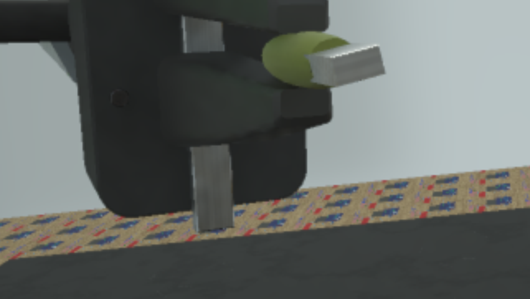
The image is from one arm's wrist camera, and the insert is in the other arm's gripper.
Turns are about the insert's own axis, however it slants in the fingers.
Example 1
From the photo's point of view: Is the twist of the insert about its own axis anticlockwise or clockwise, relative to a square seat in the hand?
anticlockwise
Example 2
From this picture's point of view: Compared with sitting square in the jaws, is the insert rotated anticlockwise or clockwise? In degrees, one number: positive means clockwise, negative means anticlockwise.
-12
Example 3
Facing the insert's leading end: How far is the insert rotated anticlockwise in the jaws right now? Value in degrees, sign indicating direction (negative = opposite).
12
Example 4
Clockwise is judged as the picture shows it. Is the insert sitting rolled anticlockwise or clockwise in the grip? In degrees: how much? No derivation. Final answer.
anticlockwise, 12°
